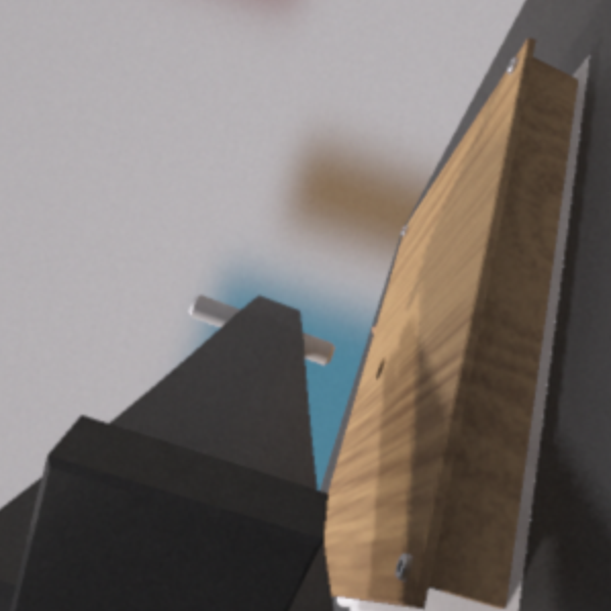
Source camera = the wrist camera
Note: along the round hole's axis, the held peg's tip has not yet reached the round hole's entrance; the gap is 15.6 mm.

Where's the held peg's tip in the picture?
(331, 355)
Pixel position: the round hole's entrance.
(380, 368)
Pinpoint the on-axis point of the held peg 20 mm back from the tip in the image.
(266, 331)
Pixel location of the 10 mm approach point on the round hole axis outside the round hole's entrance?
(349, 357)
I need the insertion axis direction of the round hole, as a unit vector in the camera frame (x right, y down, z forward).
[0.92, 0.35, 0.18]
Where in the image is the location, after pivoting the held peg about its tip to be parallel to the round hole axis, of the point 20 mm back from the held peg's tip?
(266, 331)
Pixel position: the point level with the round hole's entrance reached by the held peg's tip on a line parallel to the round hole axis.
(380, 373)
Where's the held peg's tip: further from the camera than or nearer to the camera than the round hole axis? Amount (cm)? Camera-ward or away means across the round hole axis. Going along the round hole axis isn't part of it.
Unclear from this view: somewhere between 1.40 cm nearer and 0.00 cm. A closer look or another angle would help.
